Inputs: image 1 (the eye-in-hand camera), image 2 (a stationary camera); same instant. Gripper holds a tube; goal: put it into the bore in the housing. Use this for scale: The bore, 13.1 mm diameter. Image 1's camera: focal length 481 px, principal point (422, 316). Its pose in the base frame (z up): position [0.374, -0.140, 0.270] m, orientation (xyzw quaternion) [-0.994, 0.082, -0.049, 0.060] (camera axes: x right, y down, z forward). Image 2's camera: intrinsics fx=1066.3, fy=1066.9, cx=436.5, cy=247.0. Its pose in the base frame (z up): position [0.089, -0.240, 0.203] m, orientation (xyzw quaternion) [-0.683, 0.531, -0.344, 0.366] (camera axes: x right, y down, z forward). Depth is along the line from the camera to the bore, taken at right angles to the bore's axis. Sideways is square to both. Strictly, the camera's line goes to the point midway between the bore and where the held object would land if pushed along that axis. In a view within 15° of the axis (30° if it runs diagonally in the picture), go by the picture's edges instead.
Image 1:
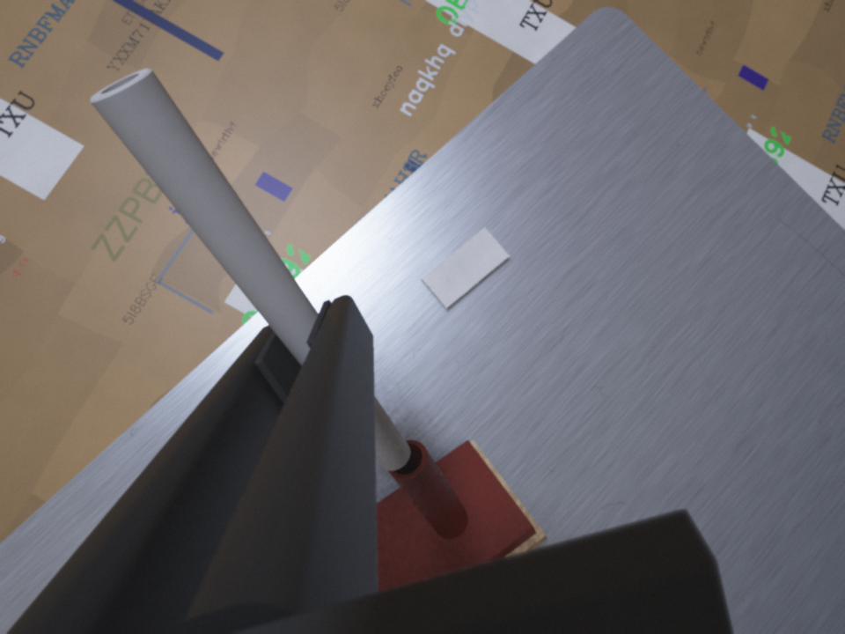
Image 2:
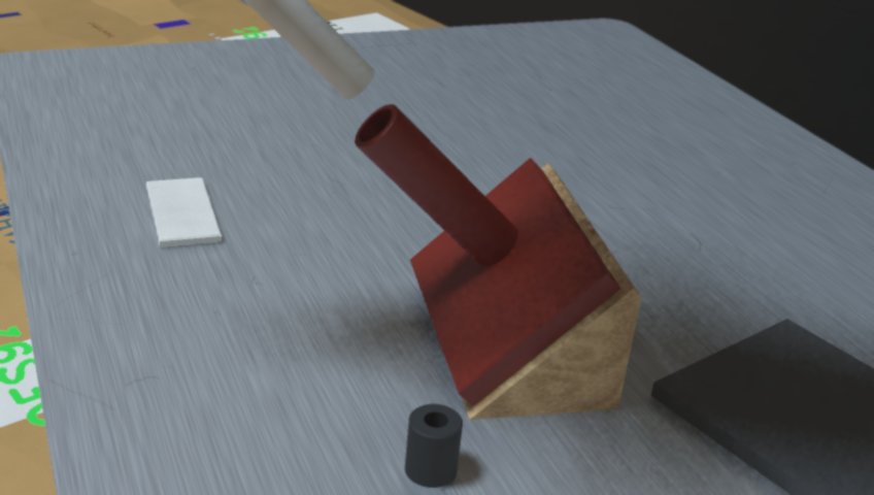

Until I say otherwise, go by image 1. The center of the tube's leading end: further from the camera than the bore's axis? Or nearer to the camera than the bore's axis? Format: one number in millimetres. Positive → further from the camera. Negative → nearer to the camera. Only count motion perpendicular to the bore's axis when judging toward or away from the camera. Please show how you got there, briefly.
Image 1: tip at (394, 455), bore at (406, 458)
Image 2: tip at (359, 83), bore at (375, 125)
Let g be the gap along the axis, d the offset away from image 1's camera, and s the offset to the right in image 1
s ≈ -2.7 mm
In image 1 it looks 3.7 mm out along the axis: 0.58 g + 0.81 d + 0.01 s = 3.7
In image 2 it looks 11.7 mm out along the axis: 0.92 g + 0.04 d + 0.4 s = 11.7
Solving: g = 14.1 mm, d = -5.5 mm
Answer: -5.5
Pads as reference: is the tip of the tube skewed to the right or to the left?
left
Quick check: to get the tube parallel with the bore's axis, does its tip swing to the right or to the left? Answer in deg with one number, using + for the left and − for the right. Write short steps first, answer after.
Tip at (394, 455)
50 mm back along its center line: (334, 373)
If it were straight, that would be at (334, 373)
The difference has a component of 0.0 px to the right
At about 3.43 px/mm, that's 0.0 / 3.43 = 0.0 mm
Its rear end leans asin(0.0 / 50) = 0° that way
Answer: 0
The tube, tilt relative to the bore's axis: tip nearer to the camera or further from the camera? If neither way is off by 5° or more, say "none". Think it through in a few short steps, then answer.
Tip at (394, 455)
50 mm back along its center line: (334, 373)
If it were straight, that would be at (334, 373)
The difference has a component of 0.0 px further from the camera
At about 2.23 px/mm, that's 0.0 / 2.23 = 0.0 mm
Its rear end leans asin(0.0 / 50) = 0° that way
Answer: none
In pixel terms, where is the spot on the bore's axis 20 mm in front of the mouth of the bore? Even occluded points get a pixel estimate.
(387, 432)
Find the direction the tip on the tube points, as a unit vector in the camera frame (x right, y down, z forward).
[0.32, 0.68, 0.66]
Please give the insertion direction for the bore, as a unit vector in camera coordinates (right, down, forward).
[0.32, 0.68, 0.66]
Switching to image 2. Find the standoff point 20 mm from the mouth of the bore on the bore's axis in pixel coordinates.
(330, 80)
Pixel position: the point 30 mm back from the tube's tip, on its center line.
(287, 11)
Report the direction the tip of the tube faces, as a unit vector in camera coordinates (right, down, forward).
[0.63, 0.59, 0.51]
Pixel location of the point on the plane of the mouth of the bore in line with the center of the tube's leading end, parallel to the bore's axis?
(390, 115)
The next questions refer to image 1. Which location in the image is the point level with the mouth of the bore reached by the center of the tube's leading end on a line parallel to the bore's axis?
(408, 472)
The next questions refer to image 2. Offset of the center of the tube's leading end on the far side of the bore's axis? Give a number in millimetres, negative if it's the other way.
-3.2
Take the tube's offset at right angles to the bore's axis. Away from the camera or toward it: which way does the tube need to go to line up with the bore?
away
